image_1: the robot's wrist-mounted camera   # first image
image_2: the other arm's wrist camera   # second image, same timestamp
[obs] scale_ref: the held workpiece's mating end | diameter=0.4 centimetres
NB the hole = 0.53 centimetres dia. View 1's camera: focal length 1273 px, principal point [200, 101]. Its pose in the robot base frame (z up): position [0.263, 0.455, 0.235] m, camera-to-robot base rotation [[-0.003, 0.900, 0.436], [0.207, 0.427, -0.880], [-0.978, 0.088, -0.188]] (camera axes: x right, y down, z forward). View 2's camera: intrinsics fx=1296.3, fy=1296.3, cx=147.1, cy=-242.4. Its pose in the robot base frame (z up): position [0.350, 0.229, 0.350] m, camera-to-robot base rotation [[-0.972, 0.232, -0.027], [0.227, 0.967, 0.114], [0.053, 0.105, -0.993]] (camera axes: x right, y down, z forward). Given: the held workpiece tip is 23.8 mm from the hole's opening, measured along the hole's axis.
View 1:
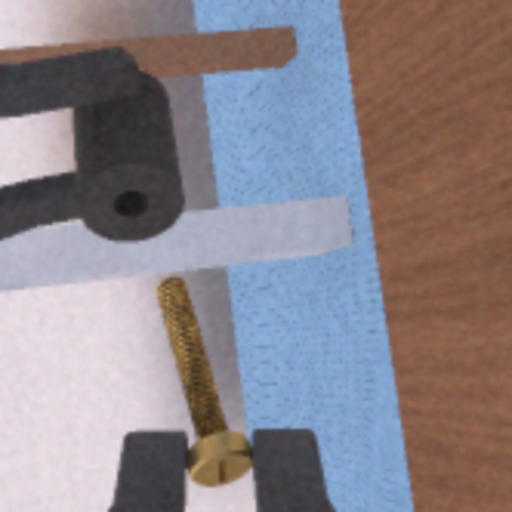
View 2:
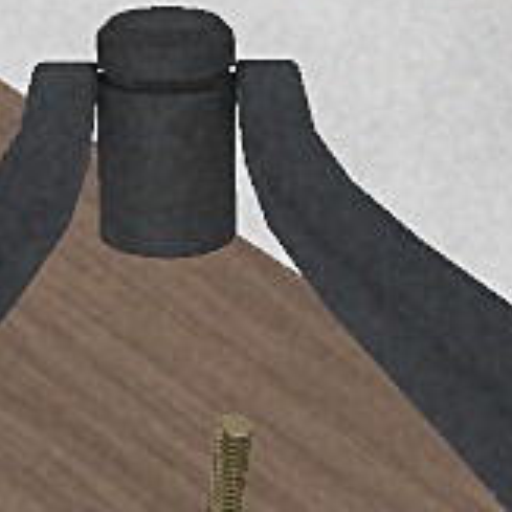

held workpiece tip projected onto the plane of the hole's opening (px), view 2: [235, 218]
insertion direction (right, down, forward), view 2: [-0.01, -1.00, -0.02]
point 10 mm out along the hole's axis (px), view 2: [168, 319]
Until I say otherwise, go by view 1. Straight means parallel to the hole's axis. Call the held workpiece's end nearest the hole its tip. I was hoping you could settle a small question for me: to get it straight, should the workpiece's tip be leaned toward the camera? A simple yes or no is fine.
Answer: No
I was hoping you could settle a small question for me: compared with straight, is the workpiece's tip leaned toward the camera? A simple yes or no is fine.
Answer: Yes
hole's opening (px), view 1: [131, 204]
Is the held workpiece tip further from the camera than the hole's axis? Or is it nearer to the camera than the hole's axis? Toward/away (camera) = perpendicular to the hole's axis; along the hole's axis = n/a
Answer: nearer
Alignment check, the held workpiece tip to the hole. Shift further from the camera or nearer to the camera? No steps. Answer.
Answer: further
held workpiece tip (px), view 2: [237, 423]
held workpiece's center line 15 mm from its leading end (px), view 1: [198, 386]
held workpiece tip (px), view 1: [170, 285]
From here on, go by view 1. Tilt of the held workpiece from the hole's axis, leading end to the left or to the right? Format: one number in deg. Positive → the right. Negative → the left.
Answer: -7
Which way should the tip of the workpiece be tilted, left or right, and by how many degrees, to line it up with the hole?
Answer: Right, 7 degrees
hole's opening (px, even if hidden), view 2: [167, 230]
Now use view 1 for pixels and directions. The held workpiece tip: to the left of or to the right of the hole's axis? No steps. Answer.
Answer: right
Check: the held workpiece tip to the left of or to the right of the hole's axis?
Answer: right
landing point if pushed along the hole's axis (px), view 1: [153, 161]
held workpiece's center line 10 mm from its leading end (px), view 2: [226, 501]
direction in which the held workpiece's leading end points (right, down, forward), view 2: [0.12, -0.98, -0.15]
